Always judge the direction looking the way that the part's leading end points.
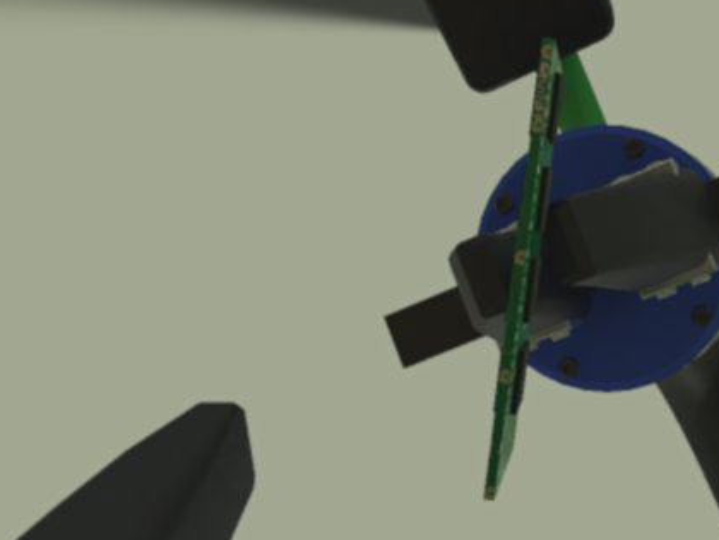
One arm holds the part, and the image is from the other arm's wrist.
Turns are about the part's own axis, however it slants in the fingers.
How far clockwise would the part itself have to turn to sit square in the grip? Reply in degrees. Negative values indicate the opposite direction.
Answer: +30
